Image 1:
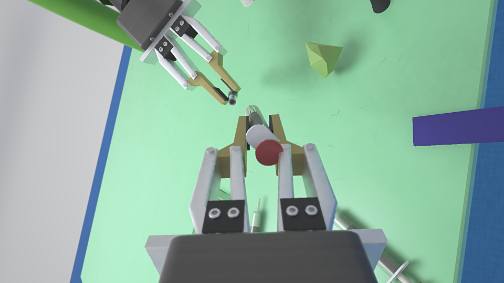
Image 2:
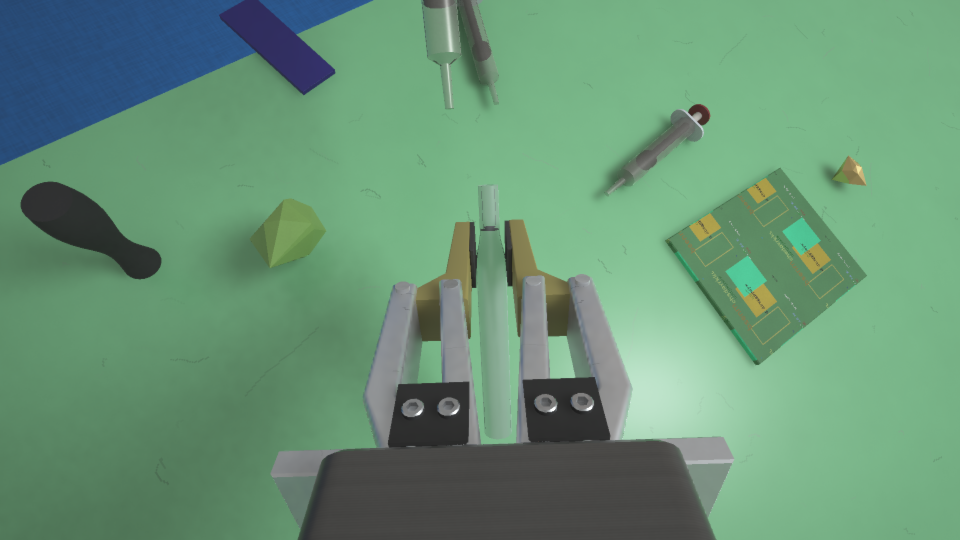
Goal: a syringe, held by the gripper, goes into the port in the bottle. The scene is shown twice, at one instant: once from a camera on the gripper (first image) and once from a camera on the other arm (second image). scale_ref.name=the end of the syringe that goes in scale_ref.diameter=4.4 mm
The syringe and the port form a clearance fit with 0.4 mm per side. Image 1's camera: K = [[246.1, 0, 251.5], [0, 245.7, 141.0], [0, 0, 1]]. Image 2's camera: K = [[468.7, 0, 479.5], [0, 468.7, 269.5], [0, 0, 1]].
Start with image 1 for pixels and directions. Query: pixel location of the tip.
(250, 106)
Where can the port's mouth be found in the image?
(232, 101)
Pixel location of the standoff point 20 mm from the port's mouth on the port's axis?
(231, 106)
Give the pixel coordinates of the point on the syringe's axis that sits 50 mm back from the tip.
(257, 123)
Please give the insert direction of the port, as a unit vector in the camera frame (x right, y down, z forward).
[-0.05, -0.38, 0.92]
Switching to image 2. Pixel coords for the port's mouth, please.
(487, 185)
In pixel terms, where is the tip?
(449, 108)
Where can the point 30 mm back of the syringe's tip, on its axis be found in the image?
(441, 27)
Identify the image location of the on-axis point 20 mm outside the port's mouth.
(485, 131)
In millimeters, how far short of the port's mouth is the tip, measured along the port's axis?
30 mm
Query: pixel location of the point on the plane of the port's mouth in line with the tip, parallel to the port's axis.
(454, 184)
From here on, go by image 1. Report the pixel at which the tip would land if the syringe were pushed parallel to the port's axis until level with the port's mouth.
(249, 99)
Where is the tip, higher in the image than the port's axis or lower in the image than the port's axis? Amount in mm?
higher, 2 mm
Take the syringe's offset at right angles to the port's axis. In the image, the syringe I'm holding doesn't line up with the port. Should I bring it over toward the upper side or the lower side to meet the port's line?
lower
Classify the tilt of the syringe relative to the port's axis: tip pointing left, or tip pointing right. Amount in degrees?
left, 4°
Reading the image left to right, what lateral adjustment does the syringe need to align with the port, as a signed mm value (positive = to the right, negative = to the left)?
-18 mm
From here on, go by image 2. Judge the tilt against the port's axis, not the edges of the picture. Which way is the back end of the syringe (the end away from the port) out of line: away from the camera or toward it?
Away from the camera
